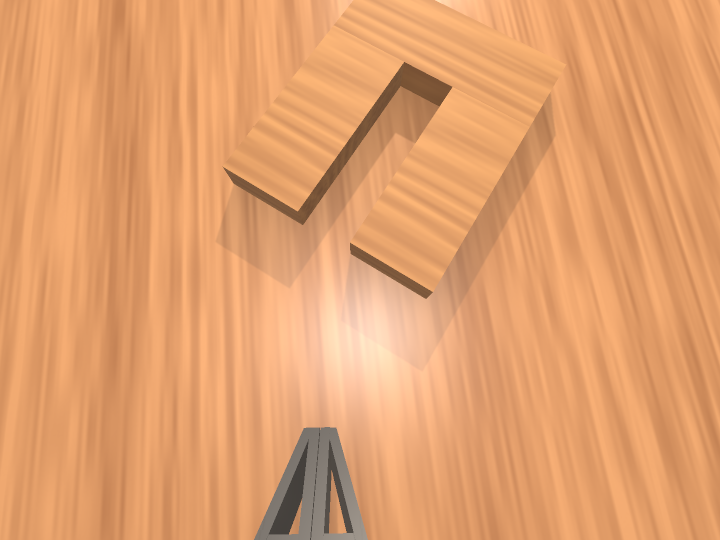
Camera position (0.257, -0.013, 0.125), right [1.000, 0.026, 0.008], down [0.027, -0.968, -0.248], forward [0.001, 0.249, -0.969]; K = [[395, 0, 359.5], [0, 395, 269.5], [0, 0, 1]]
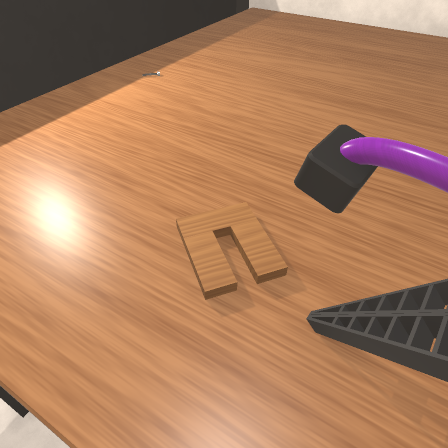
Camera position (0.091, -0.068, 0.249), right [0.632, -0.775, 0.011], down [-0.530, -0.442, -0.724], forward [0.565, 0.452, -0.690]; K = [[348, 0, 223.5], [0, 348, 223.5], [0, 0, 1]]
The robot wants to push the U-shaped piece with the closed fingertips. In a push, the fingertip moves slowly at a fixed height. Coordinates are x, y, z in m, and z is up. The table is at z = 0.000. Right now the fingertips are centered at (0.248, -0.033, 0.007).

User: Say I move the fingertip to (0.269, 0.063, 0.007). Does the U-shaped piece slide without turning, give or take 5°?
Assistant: Yes.

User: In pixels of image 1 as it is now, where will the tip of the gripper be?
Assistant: (399, 137)

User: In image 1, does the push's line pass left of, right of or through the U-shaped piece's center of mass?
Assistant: Through it

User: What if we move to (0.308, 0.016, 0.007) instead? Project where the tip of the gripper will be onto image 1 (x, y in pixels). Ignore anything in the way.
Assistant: (527, 278)

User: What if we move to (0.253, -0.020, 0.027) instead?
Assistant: (339, 402)

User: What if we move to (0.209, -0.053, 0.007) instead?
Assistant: (172, 523)
